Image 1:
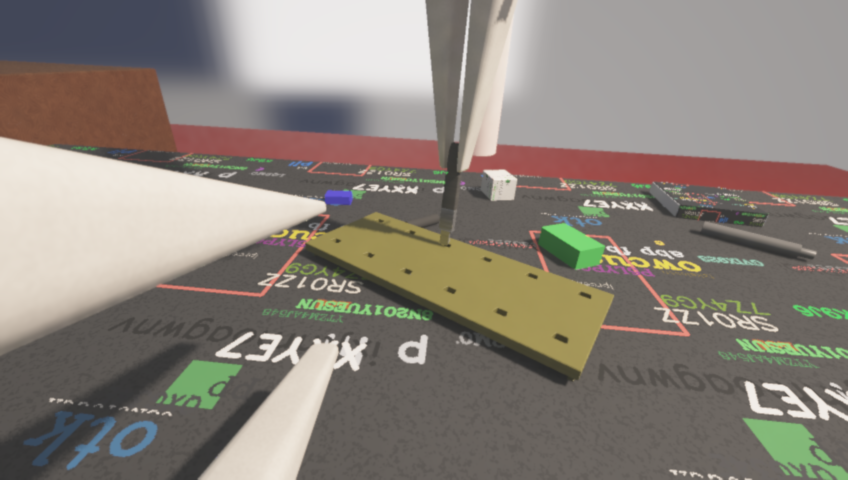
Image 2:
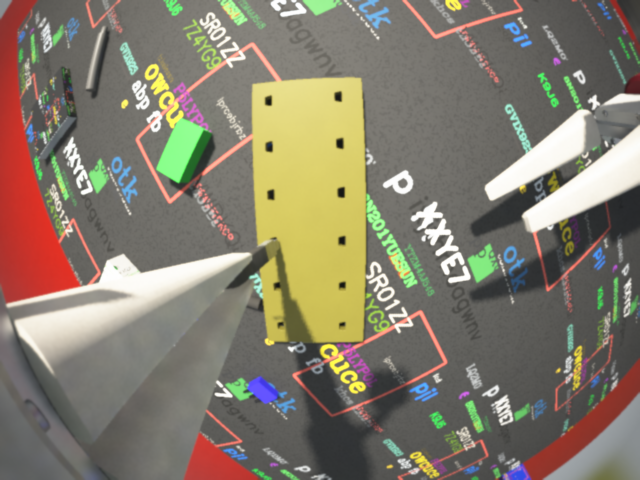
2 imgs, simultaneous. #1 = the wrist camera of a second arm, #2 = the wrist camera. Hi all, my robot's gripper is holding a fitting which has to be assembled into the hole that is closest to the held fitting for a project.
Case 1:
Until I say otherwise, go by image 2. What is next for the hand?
Tilt the fitting's tail end 6 deg to the right, pivoting on its leading end. Turn it 10 deg clockwise, as seen from its tail end. Shift the fitting 2.5 mm to the left. Then push it straight in.
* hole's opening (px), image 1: (446, 244)
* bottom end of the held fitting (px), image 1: (444, 244)
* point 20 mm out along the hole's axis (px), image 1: (448, 220)
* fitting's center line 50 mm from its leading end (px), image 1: (453, 178)
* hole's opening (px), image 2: (273, 242)
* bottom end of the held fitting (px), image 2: (276, 243)
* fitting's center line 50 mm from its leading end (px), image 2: (248, 265)
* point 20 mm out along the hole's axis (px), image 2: (267, 249)
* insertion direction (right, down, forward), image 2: [0.04, -0.21, 0.98]
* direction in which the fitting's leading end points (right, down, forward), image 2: [0.16, -0.22, 0.96]
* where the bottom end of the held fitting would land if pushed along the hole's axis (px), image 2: (277, 243)
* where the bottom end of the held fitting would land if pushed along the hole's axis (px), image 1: (444, 245)
